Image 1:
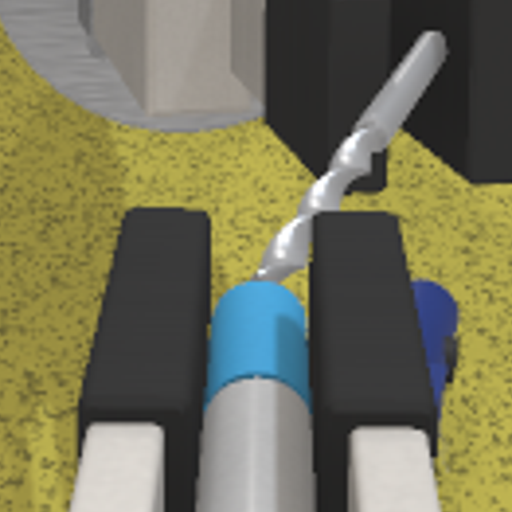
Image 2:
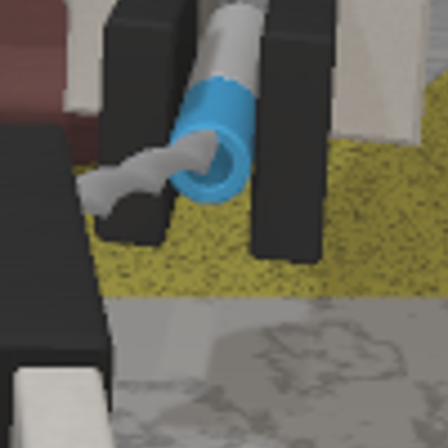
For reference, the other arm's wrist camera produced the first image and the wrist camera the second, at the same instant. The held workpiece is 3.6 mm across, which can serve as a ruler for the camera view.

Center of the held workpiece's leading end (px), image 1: (260, 294)
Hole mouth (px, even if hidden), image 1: (259, 322)
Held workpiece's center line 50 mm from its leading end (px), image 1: (423, 61)
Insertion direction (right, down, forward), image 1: [0.00, 0.20, -0.98]
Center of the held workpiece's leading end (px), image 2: (207, 149)
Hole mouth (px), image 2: (207, 165)
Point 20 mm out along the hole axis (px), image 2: (186, 251)
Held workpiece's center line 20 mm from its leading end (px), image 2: (99, 193)
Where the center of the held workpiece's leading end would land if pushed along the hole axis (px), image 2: (208, 145)
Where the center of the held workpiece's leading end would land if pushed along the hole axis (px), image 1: (259, 300)
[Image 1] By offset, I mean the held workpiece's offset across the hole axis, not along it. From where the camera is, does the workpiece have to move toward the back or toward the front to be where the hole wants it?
back
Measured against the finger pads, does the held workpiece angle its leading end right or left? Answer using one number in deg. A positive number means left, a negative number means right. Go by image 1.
34
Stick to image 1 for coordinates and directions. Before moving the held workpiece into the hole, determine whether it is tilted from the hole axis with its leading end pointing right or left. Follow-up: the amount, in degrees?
Left, 20 degrees
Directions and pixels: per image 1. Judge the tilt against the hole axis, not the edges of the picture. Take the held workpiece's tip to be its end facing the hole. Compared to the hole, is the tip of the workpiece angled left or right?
Left.
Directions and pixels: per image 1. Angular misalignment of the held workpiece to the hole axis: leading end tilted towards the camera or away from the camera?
Away
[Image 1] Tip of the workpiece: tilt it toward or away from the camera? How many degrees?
Toward, 6°
